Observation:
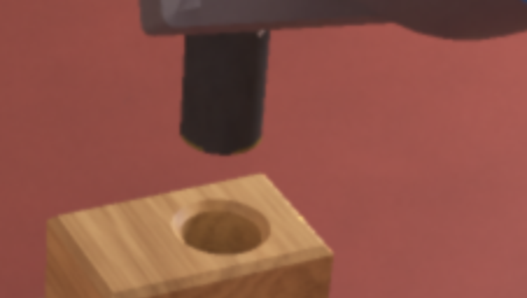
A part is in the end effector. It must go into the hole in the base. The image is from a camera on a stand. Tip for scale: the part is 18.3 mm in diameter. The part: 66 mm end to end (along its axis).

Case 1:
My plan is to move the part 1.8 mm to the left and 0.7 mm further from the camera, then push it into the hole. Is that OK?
No. That move goes the wrong way. Move the part 1.8 mm to the right and 0.7 mm further from the camera. Then guide it straight in.
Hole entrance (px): (221, 226)
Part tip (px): (220, 134)
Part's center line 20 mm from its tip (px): (226, 55)
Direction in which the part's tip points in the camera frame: [-0.07, 0.78, 0.62]
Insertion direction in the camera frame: [-0.08, 0.78, 0.61]
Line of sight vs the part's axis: 58 degrees
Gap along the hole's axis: 24.9 mm
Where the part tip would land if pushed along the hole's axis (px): (213, 227)
